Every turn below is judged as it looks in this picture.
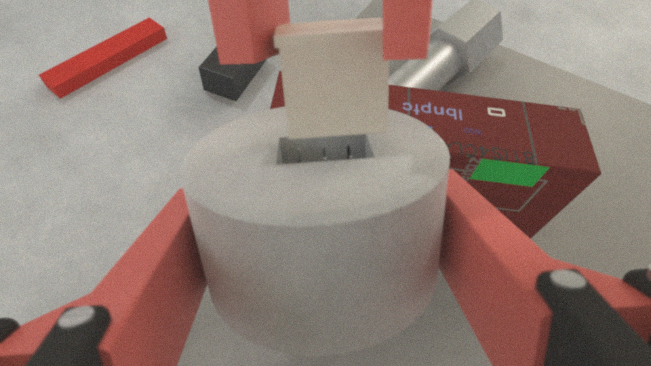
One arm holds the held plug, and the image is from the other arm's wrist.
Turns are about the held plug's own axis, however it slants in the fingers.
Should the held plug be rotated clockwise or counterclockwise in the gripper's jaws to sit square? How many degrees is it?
clockwise, 16°
